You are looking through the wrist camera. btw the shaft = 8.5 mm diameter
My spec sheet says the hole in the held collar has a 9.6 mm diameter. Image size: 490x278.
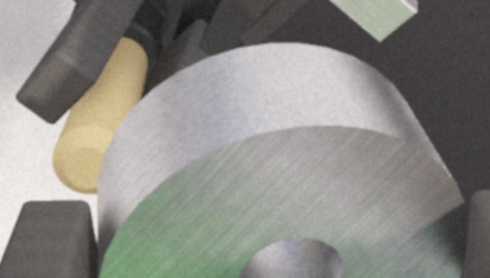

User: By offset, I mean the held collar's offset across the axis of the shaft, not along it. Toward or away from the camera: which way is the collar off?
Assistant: Toward the camera

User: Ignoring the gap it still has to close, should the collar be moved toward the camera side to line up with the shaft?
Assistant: No

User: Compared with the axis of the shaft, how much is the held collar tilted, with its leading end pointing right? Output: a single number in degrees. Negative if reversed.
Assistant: -8.3

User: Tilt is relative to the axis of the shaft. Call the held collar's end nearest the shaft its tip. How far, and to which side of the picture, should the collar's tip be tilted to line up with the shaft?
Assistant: 8.3° to the right

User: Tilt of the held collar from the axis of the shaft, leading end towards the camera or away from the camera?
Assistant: towards

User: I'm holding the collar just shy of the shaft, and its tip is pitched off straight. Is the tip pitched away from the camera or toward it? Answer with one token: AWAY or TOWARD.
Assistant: TOWARD

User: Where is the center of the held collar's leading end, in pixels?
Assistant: (262, 180)

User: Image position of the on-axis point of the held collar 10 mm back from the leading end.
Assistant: (284, 255)

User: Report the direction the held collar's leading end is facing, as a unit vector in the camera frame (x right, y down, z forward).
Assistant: [-0.18, -0.44, 0.88]

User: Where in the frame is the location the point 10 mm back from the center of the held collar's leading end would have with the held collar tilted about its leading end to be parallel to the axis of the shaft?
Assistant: (271, 236)

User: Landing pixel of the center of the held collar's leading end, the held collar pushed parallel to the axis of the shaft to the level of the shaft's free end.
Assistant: (257, 149)
